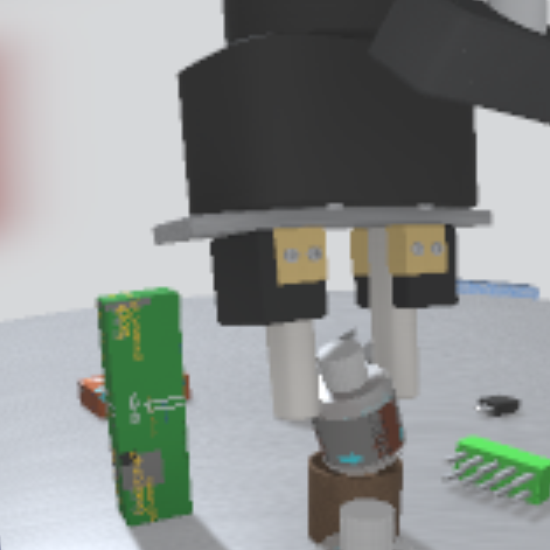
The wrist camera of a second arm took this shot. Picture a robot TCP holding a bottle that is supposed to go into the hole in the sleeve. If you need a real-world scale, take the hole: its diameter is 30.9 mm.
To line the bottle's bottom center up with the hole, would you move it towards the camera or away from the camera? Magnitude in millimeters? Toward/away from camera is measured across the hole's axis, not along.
Unclear from this view: probably between 9 mm towards and 6 mm away. I'd look again from closer, or from another side.

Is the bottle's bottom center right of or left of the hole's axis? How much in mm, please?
right, 3 mm

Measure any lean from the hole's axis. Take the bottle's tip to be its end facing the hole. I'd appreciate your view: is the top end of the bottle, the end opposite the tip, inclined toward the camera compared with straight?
Yes

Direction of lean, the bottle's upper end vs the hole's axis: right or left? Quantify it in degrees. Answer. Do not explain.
left, 14 degrees

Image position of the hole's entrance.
[355, 460]

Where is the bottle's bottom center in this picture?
[365, 453]

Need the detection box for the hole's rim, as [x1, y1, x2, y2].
[311, 446, 399, 476]

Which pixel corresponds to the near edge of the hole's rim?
[354, 476]

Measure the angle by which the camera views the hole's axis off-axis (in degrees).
69 degrees

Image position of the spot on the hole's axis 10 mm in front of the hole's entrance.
[356, 434]

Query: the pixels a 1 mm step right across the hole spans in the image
2.9

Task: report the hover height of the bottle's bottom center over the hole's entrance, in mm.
4 mm

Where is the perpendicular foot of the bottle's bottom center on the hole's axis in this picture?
[356, 449]

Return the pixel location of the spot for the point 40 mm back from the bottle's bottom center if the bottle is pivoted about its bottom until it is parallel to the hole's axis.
[370, 342]

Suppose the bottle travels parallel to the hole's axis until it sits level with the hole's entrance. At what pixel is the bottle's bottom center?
[365, 464]
